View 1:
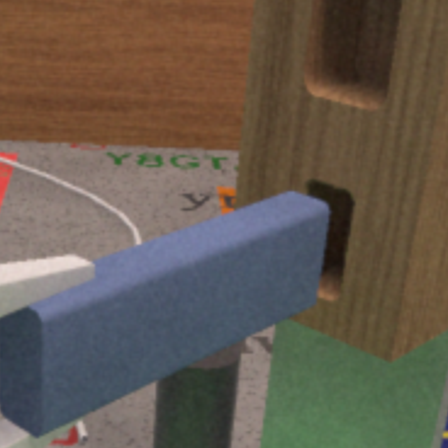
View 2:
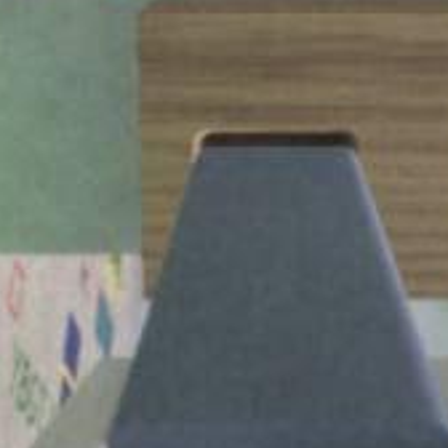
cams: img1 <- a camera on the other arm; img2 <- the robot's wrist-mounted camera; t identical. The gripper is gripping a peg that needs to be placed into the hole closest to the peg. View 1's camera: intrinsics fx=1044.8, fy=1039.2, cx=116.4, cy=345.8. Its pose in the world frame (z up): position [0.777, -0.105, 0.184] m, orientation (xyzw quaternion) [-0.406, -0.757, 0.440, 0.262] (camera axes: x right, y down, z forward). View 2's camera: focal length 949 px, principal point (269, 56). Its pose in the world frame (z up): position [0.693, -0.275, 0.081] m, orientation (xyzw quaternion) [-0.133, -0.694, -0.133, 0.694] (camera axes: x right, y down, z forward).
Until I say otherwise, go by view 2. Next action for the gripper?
It's lined up and straight, so slide it straight in.
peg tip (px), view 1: (300, 249)
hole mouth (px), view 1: (321, 240)
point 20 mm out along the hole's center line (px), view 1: (273, 260)
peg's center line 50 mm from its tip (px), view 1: (163, 306)
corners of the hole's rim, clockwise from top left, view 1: (306, 179), (353, 195), (336, 300), (293, 282)
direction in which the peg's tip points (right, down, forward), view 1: [0.71, -0.31, 0.63]
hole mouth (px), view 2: (276, 170)
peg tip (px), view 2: (276, 184)
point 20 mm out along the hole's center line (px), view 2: (276, 202)
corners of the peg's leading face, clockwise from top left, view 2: (195, 146), (357, 147), (356, 222), (195, 222)
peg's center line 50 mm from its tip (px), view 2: (278, 298)
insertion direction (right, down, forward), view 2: [0.00, -0.15, 0.99]
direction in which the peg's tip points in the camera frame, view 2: [0.00, -0.15, 0.99]
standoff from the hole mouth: 9.3 mm
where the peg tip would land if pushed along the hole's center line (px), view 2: (276, 171)
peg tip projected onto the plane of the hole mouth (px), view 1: (322, 240)
